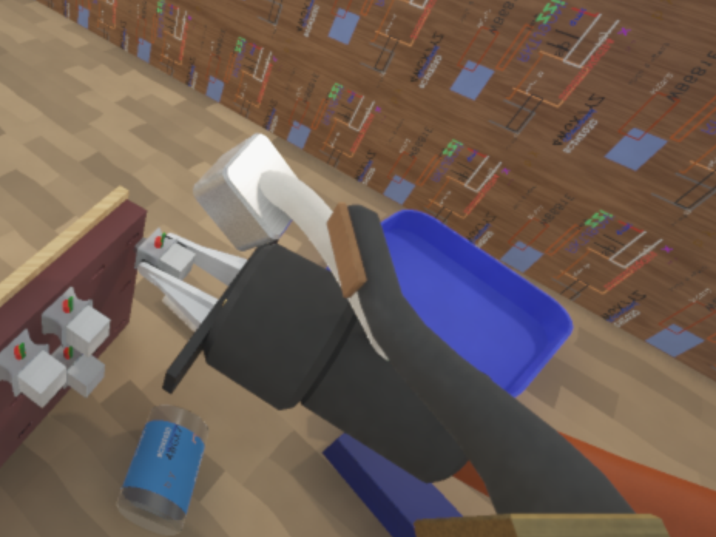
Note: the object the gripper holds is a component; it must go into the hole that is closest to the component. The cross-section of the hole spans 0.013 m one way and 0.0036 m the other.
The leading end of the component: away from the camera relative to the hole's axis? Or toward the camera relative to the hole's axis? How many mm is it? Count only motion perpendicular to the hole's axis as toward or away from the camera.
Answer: Hard to tell from this view: probably between 5.0 mm toward and 7.0 mm away. A closer look or another angle would help.

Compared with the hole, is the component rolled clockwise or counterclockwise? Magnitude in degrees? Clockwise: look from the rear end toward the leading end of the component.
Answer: Unclear from this view: probably between 11° clockwise and 23° counterclockwise. A closer look or another angle would help.

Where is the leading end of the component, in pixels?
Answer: x=139, y=243

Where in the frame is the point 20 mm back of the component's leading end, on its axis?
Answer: x=167, y=259

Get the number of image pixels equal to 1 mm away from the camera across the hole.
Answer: 0.6

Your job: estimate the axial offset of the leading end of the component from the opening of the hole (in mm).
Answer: 5.0

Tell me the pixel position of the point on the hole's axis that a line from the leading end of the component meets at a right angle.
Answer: x=139, y=243

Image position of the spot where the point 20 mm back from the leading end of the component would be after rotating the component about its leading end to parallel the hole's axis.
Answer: x=167, y=259
